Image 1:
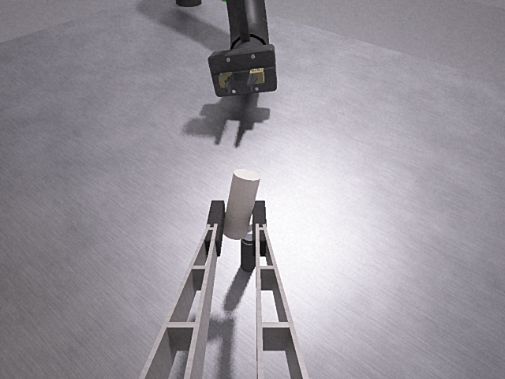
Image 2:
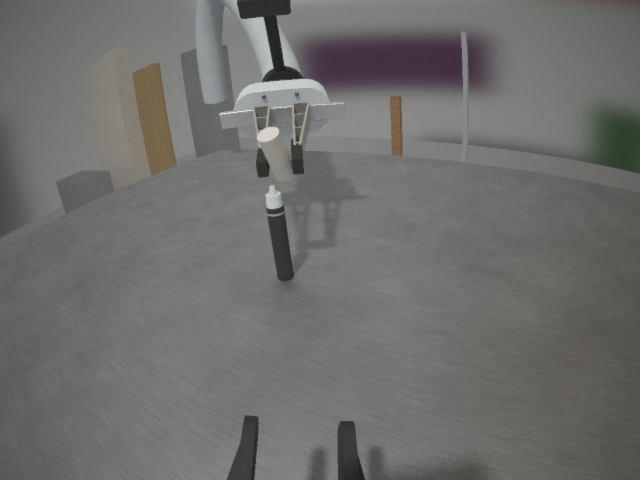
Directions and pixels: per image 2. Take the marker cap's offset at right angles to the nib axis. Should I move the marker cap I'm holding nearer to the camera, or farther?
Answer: I should move it nearer.
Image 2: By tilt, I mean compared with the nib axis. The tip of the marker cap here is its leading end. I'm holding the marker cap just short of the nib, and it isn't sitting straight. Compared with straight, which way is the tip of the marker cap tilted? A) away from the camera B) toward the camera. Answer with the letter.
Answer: A
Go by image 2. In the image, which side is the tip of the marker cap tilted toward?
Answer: Right
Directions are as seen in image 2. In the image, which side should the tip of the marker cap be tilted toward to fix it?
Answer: Left
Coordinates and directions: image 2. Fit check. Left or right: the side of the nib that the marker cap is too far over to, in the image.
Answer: Right
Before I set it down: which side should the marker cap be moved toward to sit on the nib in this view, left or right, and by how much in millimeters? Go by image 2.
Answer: Left, 11.5 millimeters
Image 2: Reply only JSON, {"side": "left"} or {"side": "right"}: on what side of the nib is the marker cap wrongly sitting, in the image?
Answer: {"side": "right"}
